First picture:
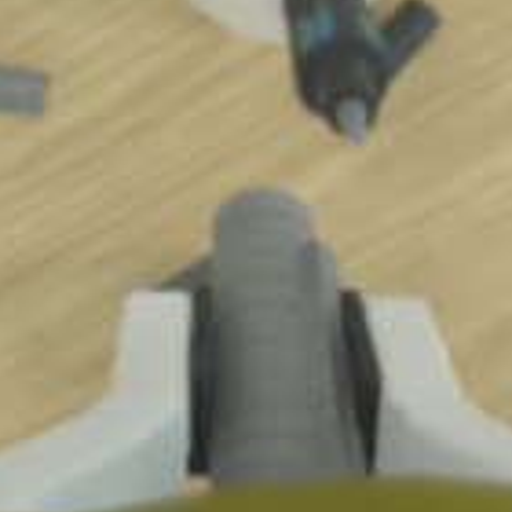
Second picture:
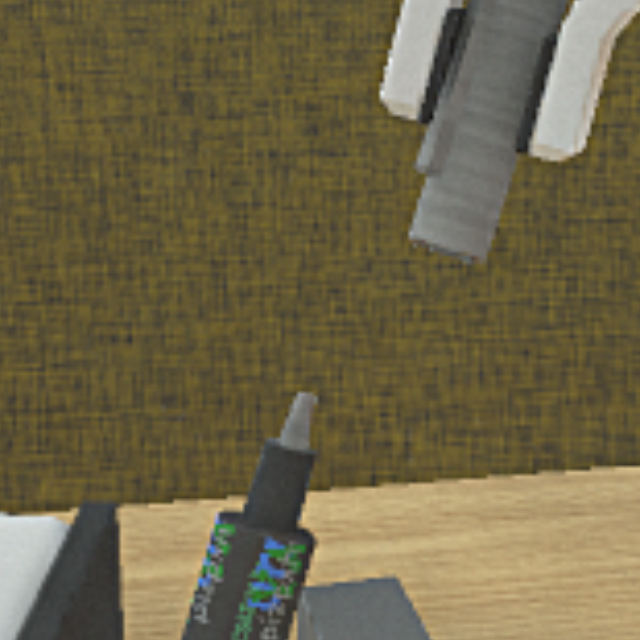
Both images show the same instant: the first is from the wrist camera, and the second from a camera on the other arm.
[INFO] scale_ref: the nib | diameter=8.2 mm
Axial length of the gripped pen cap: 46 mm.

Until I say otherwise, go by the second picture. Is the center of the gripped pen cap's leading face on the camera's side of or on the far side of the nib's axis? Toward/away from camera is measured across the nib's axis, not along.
Camera's side

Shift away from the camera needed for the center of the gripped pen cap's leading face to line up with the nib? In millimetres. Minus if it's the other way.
4

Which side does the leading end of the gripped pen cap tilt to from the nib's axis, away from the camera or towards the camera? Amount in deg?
7° towards

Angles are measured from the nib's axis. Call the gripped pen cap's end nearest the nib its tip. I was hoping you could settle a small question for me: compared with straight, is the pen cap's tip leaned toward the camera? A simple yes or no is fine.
Yes

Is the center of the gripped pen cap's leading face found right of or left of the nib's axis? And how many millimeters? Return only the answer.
13 mm right
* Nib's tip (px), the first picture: (357, 137)
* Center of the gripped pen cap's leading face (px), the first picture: (263, 226)
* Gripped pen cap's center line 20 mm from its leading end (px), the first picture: (269, 358)
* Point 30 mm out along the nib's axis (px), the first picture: (389, 264)
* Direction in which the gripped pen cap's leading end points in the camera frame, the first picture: [0.00, -0.56, 0.83]
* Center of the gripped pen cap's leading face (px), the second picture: (445, 252)
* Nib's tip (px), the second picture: (307, 394)
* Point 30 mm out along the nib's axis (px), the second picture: (368, 187)
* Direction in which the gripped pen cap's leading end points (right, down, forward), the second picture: [-0.30, 0.95, -0.11]
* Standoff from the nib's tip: 25 mm
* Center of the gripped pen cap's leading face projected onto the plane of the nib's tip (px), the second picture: (394, 423)
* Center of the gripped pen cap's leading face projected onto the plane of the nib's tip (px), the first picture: (256, 128)
